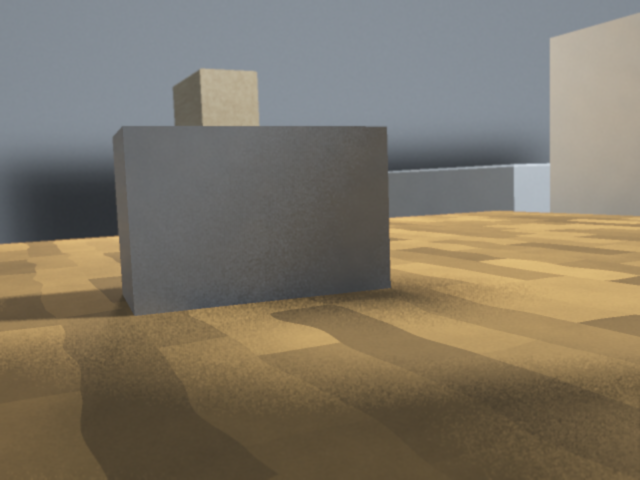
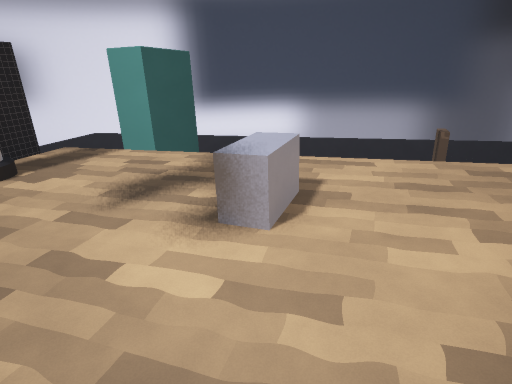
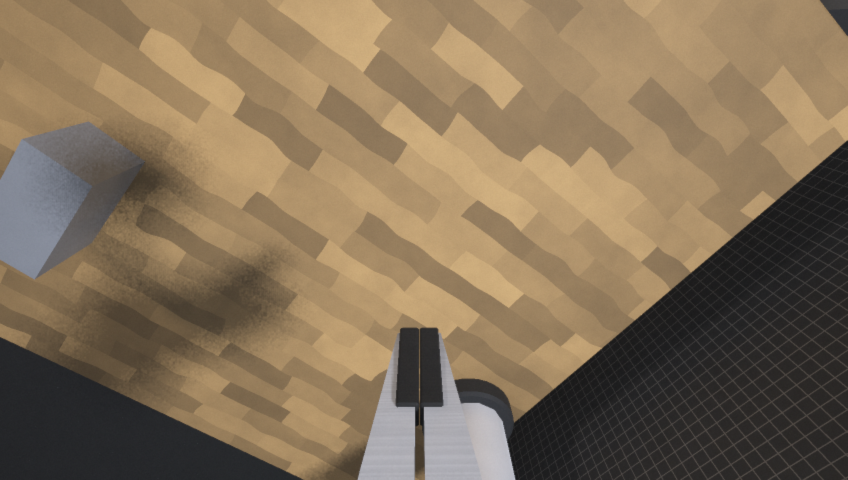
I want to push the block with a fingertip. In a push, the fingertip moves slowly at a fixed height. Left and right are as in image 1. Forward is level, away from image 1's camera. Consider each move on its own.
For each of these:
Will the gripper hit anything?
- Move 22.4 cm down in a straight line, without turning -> Yes
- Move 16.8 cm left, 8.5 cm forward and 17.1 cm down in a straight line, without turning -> No
